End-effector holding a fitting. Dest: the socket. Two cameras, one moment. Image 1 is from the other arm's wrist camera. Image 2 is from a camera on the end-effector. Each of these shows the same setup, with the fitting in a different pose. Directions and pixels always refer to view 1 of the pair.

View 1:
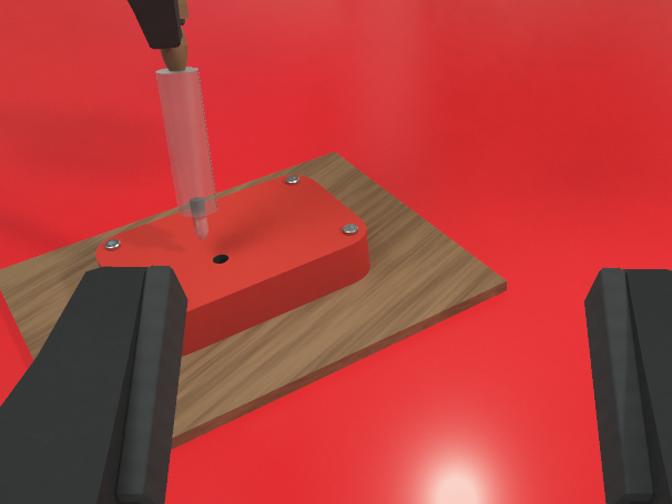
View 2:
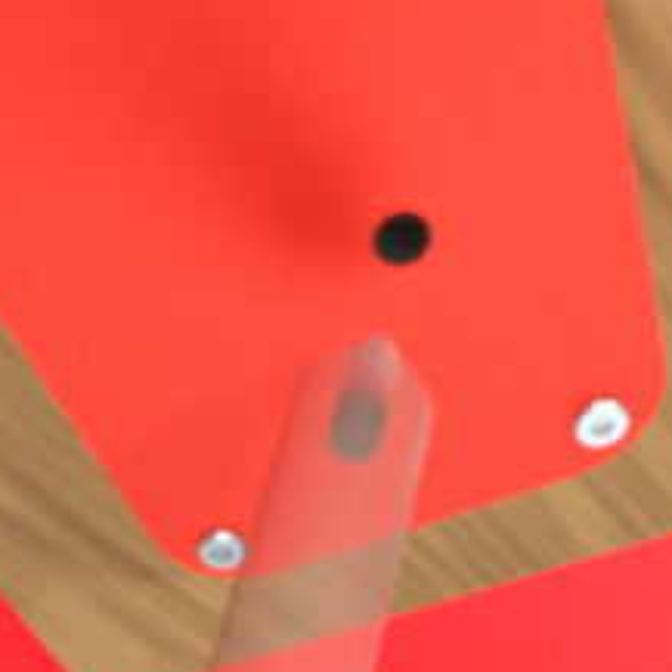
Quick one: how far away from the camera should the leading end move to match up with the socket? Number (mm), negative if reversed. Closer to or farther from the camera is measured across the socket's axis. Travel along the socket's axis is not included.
-2.0
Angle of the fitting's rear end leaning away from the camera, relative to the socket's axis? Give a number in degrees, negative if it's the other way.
13

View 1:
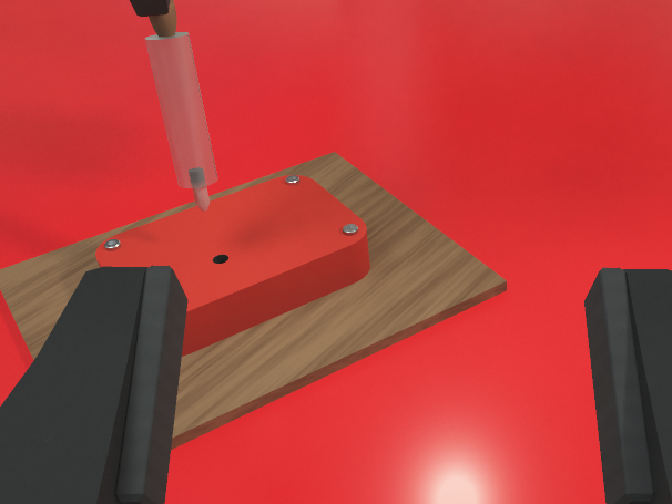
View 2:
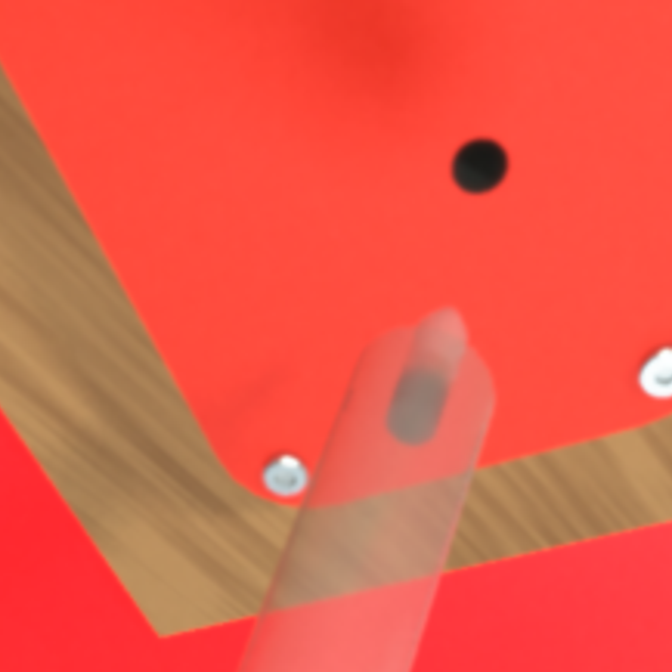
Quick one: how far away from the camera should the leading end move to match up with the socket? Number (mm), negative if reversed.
-1.7
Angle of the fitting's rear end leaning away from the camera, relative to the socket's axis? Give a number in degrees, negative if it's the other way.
11
